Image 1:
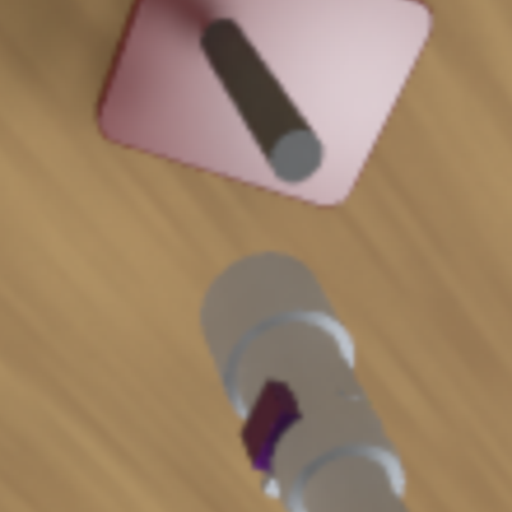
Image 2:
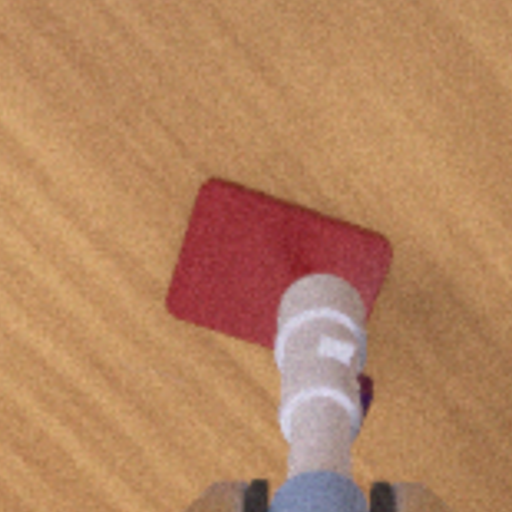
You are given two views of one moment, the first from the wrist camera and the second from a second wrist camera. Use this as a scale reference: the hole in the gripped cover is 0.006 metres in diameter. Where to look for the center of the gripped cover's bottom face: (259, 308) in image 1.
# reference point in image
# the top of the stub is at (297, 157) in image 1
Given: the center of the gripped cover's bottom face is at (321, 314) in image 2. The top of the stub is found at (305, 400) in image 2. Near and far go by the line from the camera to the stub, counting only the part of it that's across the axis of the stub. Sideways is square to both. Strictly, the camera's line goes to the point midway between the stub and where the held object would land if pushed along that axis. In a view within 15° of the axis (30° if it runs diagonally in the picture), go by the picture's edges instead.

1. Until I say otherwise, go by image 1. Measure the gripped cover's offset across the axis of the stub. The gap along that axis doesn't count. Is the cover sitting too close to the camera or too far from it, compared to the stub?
Too far
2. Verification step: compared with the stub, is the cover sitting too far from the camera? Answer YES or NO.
YES
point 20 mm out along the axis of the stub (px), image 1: (345, 231)
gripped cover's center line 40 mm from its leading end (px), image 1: (351, 505)
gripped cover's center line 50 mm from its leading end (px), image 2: (320, 466)
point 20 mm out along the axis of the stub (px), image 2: (303, 457)
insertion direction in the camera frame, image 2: [0.00, -0.51, 0.86]
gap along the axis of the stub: 2.3 mm
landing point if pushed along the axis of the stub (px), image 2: (321, 309)
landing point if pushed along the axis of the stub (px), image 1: (255, 299)
